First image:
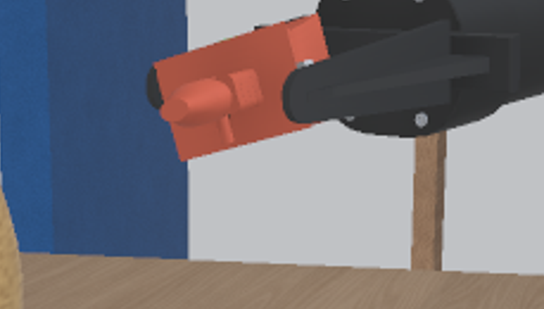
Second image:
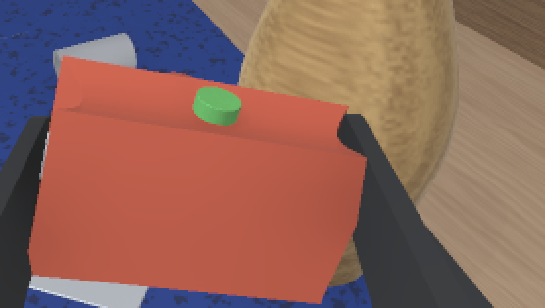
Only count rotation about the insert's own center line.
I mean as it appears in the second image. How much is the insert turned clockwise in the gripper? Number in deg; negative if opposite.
+15
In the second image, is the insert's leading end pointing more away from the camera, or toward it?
away
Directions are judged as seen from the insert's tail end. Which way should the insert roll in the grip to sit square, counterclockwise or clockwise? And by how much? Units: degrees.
15° counterclockwise
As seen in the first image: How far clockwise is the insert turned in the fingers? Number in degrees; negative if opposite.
-15
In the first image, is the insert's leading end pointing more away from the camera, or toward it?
toward
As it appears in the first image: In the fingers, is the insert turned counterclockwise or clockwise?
counterclockwise
